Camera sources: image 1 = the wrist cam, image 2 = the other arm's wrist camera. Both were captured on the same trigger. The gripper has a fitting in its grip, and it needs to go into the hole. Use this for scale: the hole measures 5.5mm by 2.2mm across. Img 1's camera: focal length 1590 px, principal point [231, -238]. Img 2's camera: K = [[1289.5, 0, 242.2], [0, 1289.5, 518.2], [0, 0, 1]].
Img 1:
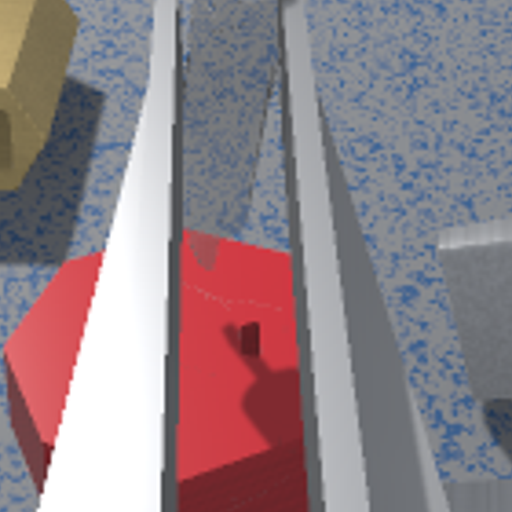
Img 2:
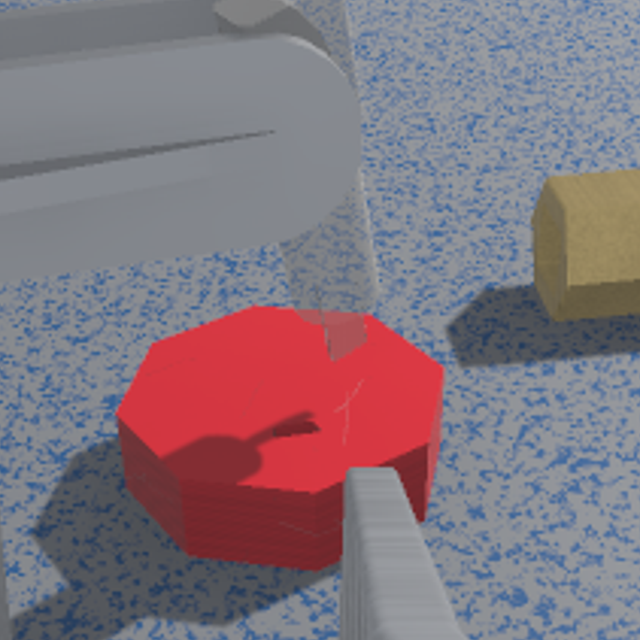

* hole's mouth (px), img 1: [250, 339]
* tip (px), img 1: [200, 253]
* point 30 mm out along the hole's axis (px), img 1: [245, 114]
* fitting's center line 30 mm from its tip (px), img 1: [231, 59]
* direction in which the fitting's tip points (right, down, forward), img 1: [-0.12, 0.84, 0.53]
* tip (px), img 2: [346, 348]
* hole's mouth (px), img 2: [295, 429]
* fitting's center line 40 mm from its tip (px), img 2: [283, 23]
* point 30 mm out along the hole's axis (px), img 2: [286, 181]
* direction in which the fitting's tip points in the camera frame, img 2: [0.20, 0.63, 0.75]
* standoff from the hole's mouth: 6 mm
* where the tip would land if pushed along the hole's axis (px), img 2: [347, 393]
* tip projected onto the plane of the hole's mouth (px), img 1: [202, 296]

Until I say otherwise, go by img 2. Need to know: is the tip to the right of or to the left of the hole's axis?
right

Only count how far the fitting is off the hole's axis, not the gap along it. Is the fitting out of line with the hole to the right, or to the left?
right

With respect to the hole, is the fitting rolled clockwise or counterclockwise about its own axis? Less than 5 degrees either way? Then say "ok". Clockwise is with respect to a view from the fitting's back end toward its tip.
counterclockwise

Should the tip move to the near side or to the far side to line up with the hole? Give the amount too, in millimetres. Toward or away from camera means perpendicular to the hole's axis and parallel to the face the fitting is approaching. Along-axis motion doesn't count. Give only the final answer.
near side, 7 mm

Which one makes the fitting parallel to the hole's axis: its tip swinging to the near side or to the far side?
near side

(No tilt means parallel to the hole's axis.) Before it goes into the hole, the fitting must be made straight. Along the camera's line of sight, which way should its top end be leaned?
Away from the camera

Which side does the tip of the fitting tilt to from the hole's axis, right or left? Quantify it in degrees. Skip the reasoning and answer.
right, 8.1 degrees

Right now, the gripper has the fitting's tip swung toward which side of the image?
Right

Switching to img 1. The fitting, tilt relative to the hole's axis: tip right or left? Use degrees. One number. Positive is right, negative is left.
-7.8

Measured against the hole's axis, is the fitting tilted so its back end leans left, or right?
right

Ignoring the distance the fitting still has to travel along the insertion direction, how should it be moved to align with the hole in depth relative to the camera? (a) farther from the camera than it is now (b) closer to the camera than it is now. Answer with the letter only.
b

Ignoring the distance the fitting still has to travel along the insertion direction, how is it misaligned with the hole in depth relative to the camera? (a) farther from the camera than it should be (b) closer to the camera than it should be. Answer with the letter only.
a
